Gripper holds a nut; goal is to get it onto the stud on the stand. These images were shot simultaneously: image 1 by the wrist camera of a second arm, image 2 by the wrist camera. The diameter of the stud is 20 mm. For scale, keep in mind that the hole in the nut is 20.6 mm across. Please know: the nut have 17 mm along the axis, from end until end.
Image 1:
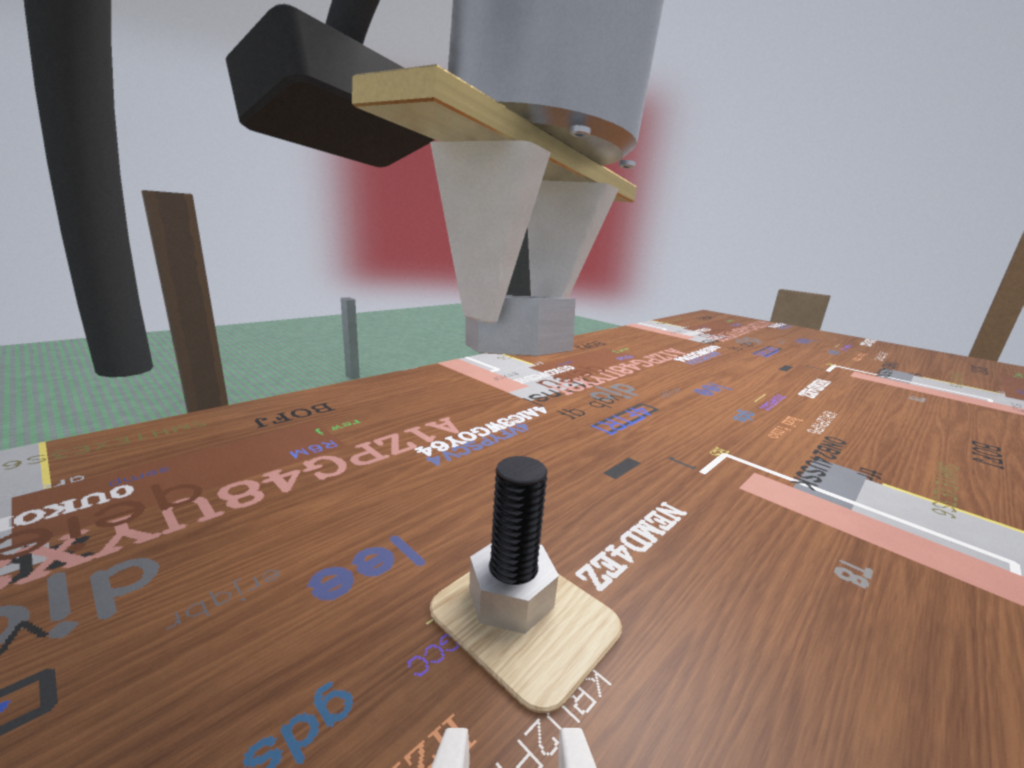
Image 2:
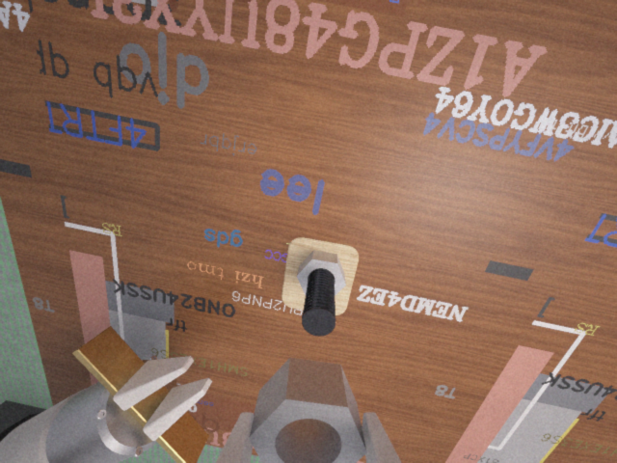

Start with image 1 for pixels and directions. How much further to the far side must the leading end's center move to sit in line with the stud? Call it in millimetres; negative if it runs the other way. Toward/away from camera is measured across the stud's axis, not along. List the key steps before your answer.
Image 1: leading end at (518, 348), stud at (522, 467)
Image 2: leading end at (308, 396), stud at (318, 323)
Let g be the gap along the axis, d the offset away from image 1's camera, and s the offset to the right in image 1
s ≈ -4.8 mm
In image 1 it looks 39.6 mm out along the axis: 0.87 g + 0.5 d + 0.01 s = 39.6
In image 2 it looks -2.0 mm across the axis (right is positive): 0.84 d + 0.55 s = -2.0
Solving: g = 45.1 mm, d = 0.8 mm
Answer: -0.8
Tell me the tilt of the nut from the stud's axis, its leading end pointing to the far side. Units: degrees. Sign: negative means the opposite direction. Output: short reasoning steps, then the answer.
Leading end at (518, 348)
10 mm back along its center line: (518, 318)
If it were straight, that would be at (520, 319)
The difference has a component of 0.8 px to the far side
At about 0.6 px/mm, that's 0.8 / 0.6 = 1.3 mm
Its tail end leans asin(1.3 / 10) = 7° that way, so its leading end points to the near side
Answer: -7
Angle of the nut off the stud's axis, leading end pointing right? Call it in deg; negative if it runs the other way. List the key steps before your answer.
Leading end at (518, 348)
10 mm back along its center line: (518, 318)
If it were straight, that would be at (520, 319)
The difference has a component of 1.5 px left
At about 3.01 px/mm, that's 1.5 / 3.01 = 0.5 mm
Its tail end leans asin(0.5 / 10) = 3° that way, so its leading end points right
Answer: 3
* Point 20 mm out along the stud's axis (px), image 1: (526, 418)
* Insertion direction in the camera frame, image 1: [-0.07, 0.93, 0.35]
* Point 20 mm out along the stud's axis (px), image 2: (316, 351)
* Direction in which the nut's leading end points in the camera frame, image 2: [0.00, -0.22, 0.97]
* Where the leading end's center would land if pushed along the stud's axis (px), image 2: (315, 316)
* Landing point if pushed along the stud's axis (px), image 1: (509, 465)
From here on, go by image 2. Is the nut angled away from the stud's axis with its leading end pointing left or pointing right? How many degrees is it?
Left, 4 degrees
